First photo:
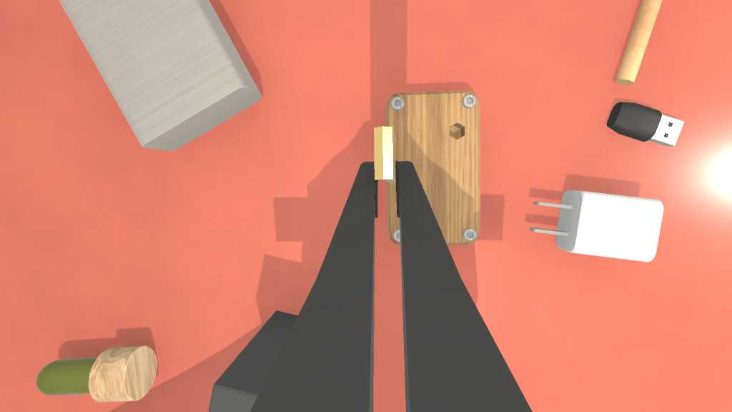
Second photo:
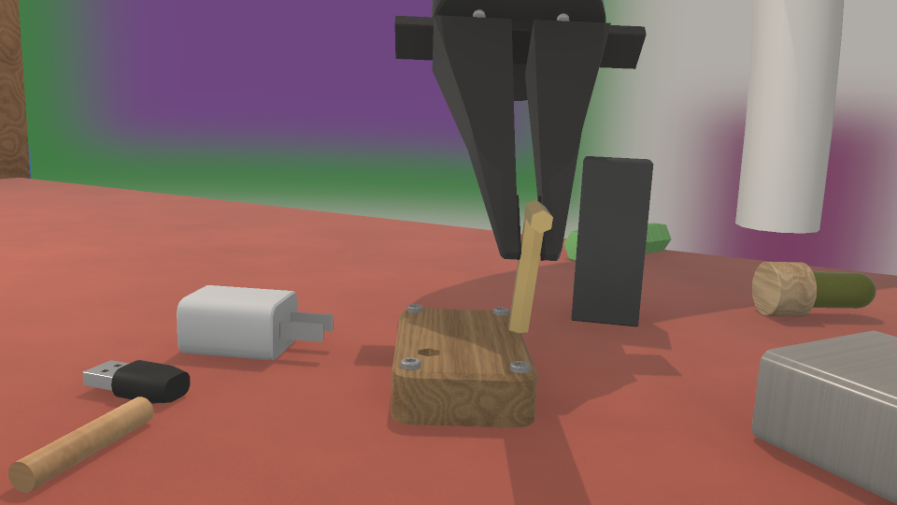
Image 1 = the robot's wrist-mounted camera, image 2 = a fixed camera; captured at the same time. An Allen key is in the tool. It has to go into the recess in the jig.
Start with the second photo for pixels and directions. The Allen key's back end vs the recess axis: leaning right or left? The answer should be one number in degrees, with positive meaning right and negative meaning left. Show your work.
Tip at (517, 330)
30 mm back along its center line: (530, 245)
If it were straight, that would be at (523, 244)
The difference has a component of 7.6 px right
At about 3.02 px/mm, that's 7.6 / 3.02 = 2.5 mm
Its back end leans asin(2.5 / 30) = 5° that way, so its tip points left
Answer: 5

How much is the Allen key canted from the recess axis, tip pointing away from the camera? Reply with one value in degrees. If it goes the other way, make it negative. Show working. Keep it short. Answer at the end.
Tip at (517, 330)
30 mm back along its center line: (530, 245)
If it were straight, that would be at (523, 244)
The difference has a component of 0.8 px closer to the camera
At about 0.56 px/mm, that's 0.8 / 0.56 = 1.4 mm
Its back end leans asin(1.4 / 30) = 3° that way, so its tip points farther from the camera
Answer: 3

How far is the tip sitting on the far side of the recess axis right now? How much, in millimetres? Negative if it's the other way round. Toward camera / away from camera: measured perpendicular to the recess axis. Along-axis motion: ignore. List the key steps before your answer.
The second photo: tip at (517, 330), recess at (428, 352)
The first photo: tip at (391, 176), recess at (457, 131)
Let g be the gap along the axis, d the offset away from the second photo's camera, and s the offset to the right in the second photo
s ≈ 28.7 mm
In the second photo it looks 8.4 mm out along the axis: 0.95 g + 0.32 d - 0.02 s = 8.4
In the first photo it looks 0.0 mm across the axis (down is positive): 0.79 d - 0.61 s = 0.0
Solving: g = 2.0 mm, d = 22.2 mm
Answer: 22.2

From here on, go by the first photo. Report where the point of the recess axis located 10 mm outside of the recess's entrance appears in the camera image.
(461, 128)

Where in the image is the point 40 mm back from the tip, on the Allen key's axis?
(384, 169)

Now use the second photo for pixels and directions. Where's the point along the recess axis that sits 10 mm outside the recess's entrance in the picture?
(430, 321)

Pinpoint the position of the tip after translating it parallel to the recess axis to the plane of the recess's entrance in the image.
(517, 336)

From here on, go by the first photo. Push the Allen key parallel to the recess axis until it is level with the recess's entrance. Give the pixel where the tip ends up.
(391, 176)

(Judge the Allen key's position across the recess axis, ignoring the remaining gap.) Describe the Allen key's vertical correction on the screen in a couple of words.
Move it up

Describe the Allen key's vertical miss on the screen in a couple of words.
Too far down
